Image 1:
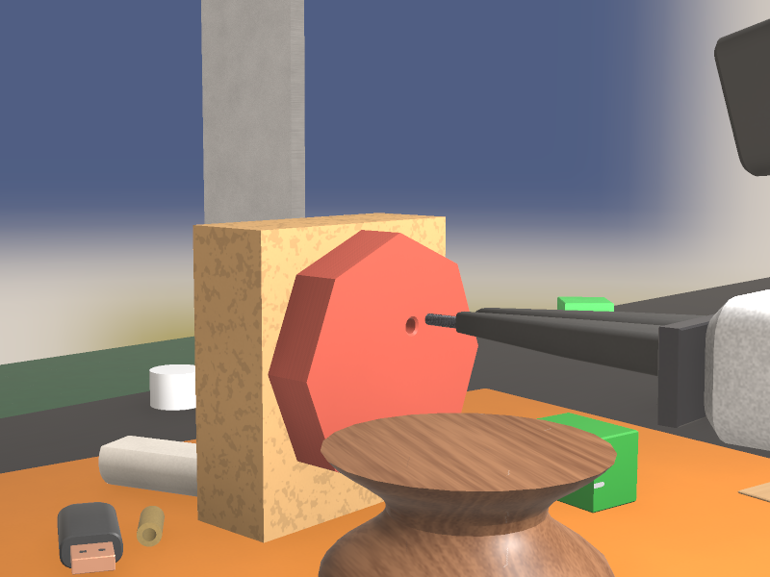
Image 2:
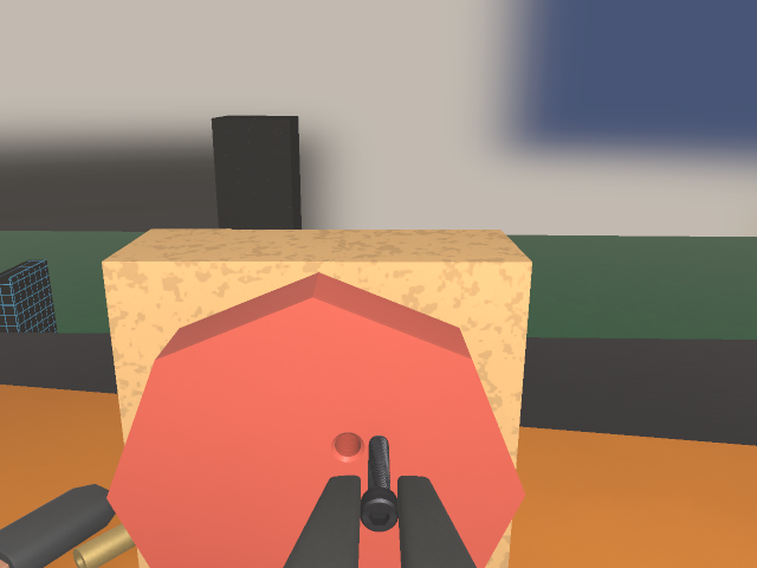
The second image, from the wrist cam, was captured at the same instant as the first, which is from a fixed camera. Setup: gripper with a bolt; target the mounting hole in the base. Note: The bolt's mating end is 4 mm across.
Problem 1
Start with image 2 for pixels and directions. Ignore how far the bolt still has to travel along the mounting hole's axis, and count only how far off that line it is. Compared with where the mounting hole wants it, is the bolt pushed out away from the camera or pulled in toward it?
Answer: Pulled in
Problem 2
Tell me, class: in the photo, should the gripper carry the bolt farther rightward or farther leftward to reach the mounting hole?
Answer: It should carry it farther leftward.
